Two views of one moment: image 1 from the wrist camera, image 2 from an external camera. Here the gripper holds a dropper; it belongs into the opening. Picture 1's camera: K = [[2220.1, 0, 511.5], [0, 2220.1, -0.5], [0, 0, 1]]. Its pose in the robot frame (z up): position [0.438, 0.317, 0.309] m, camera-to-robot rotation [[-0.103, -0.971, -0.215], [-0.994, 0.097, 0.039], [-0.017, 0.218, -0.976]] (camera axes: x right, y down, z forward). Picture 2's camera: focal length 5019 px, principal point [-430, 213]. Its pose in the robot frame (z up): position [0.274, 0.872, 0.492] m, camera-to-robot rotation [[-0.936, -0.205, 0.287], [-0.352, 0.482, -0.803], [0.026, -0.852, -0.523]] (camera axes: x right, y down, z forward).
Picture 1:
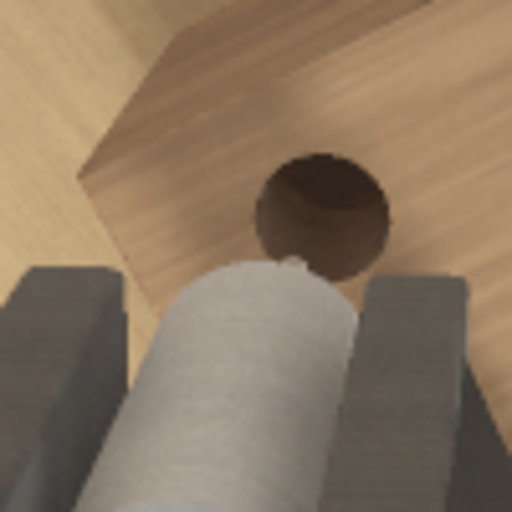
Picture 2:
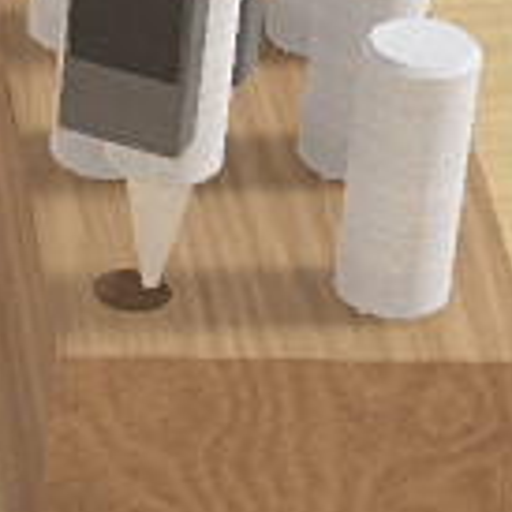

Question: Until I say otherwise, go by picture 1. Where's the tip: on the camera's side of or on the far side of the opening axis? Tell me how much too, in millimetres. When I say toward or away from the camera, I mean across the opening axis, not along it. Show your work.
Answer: Picture 1: tip at [293, 269], opening at [322, 219]
Picture 2: tip at [149, 283], opening at [132, 290]
Let g be the gap along the axis, d the offset away from picture 1's camera, and s the offset to the right in picture 1
s ≈ -0.9 mm
In picture 1 it looks 4.1 mm out along the axis: 0.33 g + 0.94 d + 0.01 s = 4.1
In picture 2 it looks 1.1 mm out along the axis: 0.85 g - 0.31 d + 0.43 s = 1.1
Solving: g = 3.0 mm, d = 3.3 mm
Final answer: far side, 3.3 mm
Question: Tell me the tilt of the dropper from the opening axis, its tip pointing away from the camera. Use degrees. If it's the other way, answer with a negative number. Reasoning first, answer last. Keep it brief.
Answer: If it were straight, the dropper would be seen about 21° from end-on
It's seen about 21° from end-on
Its back end leans 21 - 21 = 0°
Final answer: 0
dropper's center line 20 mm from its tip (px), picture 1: [260, 373]
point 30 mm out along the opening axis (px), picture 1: [273, 373]
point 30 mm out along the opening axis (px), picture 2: [152, 86]
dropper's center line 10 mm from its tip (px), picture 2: [156, 215]
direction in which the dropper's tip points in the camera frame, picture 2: [-0.03, 0.85, 0.52]
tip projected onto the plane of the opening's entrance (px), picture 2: [147, 303]
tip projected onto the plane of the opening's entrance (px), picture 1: [298, 255]
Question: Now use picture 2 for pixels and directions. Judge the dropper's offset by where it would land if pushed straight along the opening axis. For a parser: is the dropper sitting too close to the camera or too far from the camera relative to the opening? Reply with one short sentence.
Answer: It is too close to the camera.
